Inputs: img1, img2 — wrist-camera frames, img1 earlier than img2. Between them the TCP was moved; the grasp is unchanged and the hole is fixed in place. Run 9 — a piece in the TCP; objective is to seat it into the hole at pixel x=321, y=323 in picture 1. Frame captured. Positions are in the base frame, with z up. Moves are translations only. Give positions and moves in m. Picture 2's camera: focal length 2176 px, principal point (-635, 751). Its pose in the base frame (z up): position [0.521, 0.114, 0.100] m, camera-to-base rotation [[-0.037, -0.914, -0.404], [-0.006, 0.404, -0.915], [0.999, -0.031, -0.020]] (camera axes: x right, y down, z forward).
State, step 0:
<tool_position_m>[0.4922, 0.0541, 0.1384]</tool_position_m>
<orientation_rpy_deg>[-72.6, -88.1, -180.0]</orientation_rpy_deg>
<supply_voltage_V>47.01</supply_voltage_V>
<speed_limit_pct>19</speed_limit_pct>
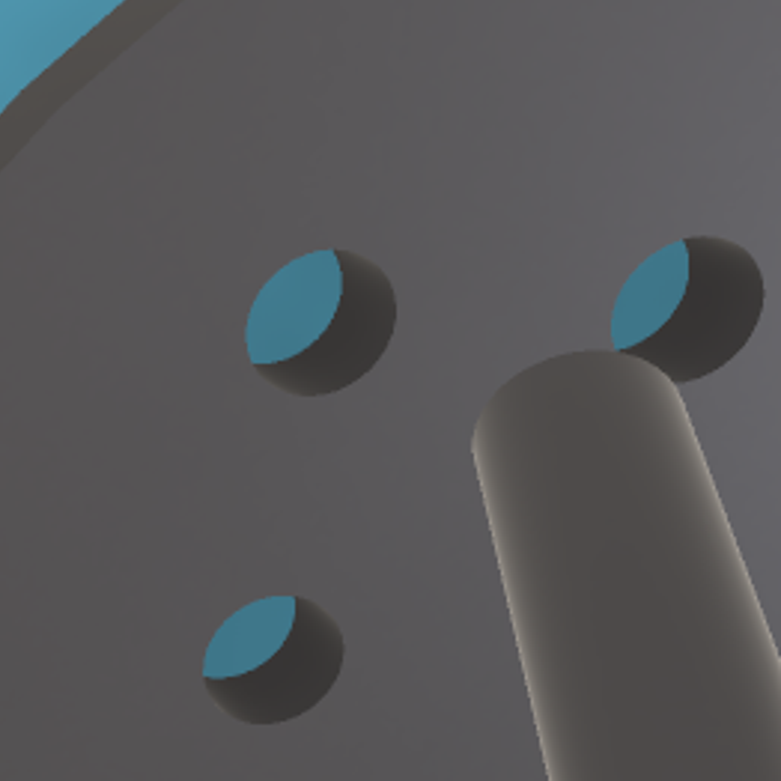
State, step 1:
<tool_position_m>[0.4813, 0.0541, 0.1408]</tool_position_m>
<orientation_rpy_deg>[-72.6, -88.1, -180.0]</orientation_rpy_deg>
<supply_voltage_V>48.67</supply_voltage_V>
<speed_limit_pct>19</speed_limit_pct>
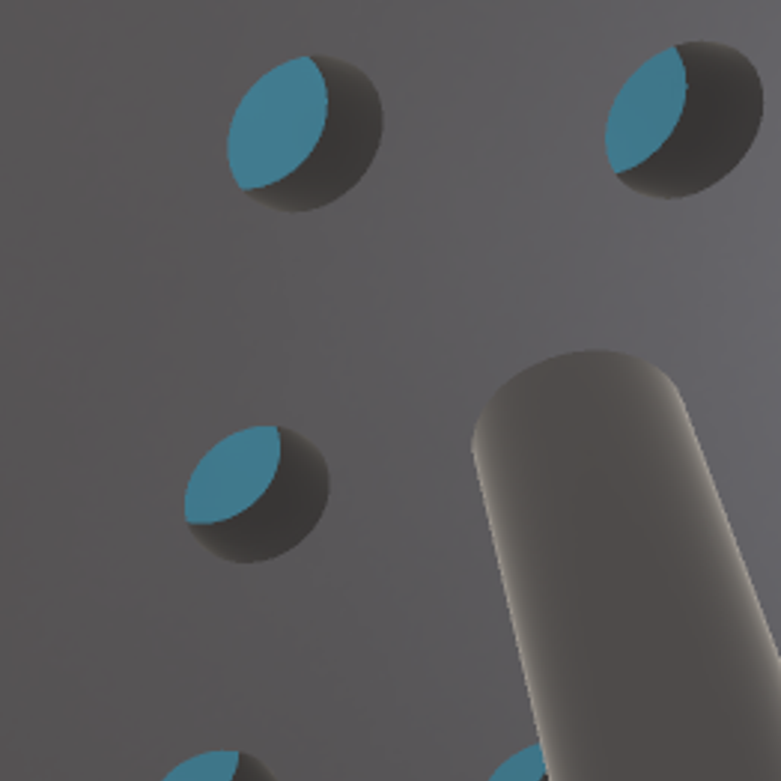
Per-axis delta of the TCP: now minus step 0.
[-0.0109, 0.0000, 0.0024]
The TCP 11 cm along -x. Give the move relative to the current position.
[-0.1100, 0.0000, 0.0000]
